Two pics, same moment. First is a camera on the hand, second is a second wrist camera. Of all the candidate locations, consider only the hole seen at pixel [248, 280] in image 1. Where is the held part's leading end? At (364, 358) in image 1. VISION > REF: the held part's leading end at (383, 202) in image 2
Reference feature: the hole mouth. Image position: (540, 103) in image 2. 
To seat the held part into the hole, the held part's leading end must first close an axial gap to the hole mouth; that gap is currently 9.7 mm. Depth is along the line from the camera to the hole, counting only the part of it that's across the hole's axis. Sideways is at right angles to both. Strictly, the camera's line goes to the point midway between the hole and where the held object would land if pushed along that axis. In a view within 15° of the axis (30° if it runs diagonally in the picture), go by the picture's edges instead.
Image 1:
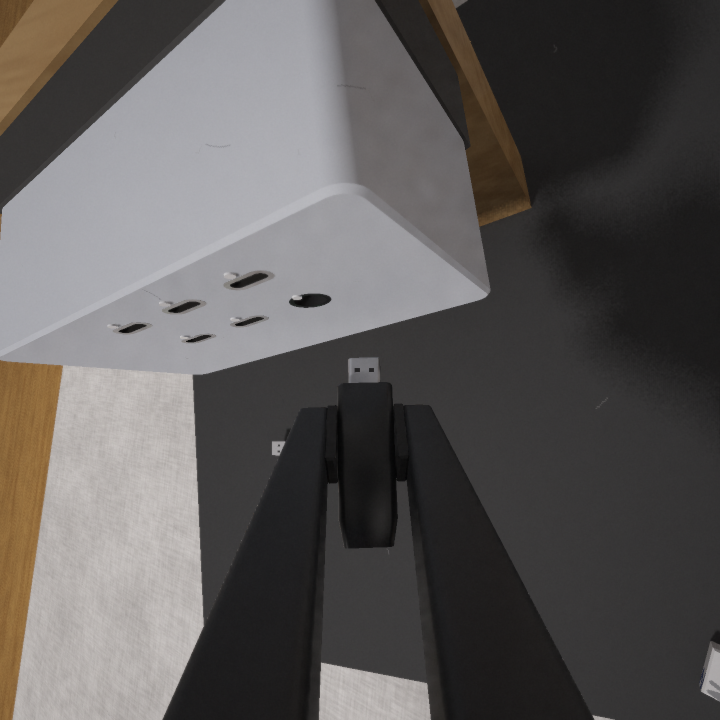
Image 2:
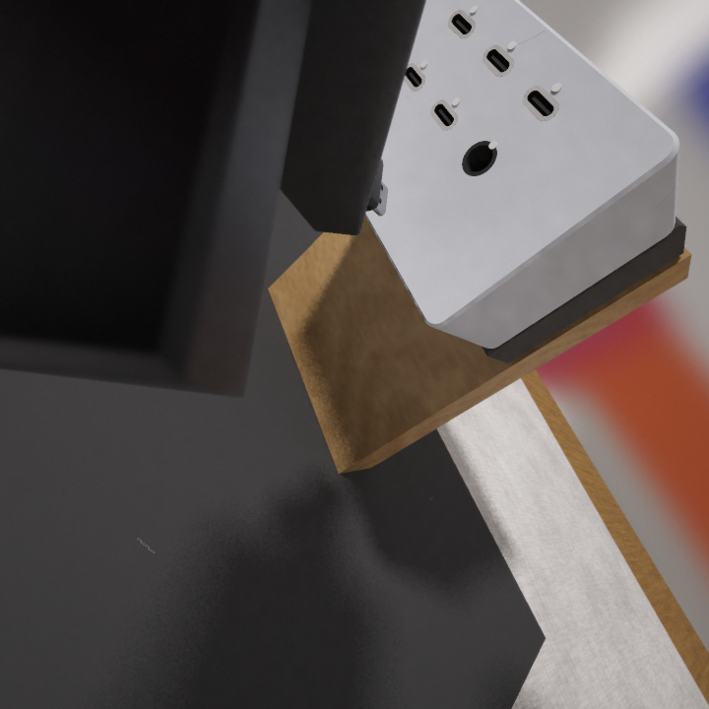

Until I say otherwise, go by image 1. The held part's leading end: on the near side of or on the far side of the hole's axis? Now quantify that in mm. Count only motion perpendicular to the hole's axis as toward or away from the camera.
far side, 34.0 mm
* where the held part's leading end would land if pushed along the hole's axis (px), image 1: (359, 322)
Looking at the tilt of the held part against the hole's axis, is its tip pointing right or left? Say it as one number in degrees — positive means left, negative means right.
-5
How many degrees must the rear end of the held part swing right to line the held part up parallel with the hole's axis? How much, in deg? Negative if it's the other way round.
5
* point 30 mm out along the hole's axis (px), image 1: (259, 451)
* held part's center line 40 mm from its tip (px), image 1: (368, 523)
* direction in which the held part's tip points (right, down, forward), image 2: [0.53, 0.22, 0.82]
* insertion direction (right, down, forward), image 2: [0.58, 0.13, 0.80]
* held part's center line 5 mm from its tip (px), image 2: (373, 191)
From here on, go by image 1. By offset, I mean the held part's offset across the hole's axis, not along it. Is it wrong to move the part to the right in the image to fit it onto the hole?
Yes
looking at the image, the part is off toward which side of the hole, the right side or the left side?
the right side
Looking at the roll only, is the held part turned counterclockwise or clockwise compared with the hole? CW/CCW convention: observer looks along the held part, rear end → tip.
clockwise
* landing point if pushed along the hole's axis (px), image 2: (402, 216)
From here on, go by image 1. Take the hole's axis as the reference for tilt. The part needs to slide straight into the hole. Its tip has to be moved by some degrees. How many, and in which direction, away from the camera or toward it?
3 degrees, toward the camera.
